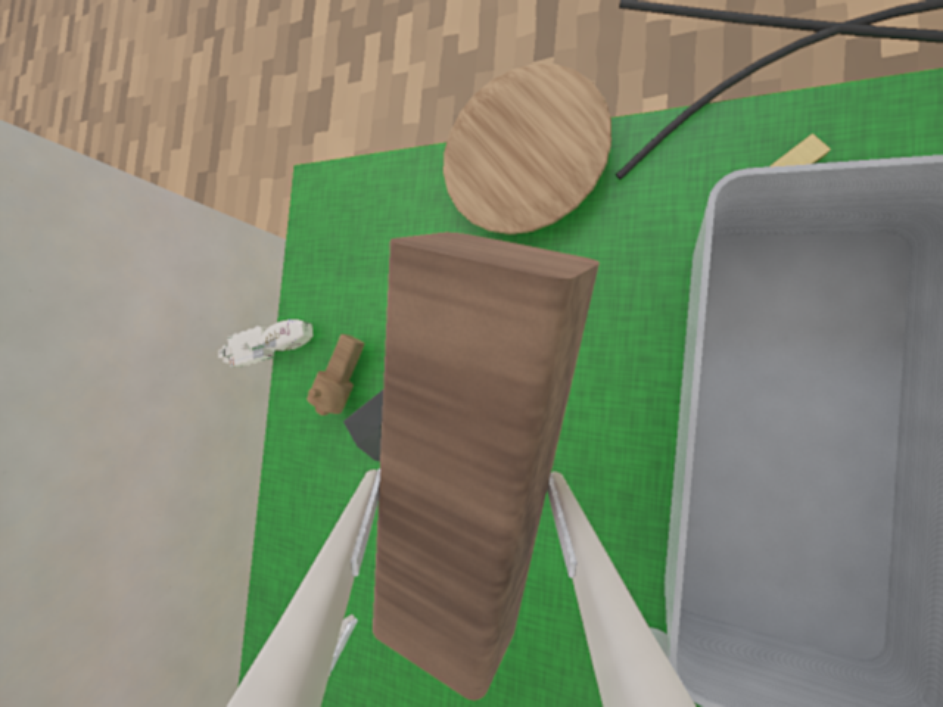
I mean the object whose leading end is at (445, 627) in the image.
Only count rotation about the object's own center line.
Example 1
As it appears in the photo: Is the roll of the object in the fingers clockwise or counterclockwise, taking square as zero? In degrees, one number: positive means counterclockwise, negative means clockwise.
-28.4

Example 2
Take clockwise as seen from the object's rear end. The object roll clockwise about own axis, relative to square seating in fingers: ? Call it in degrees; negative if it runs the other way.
28.4

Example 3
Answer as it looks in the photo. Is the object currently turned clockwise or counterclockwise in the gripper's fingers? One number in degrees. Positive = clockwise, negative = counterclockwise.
28.4
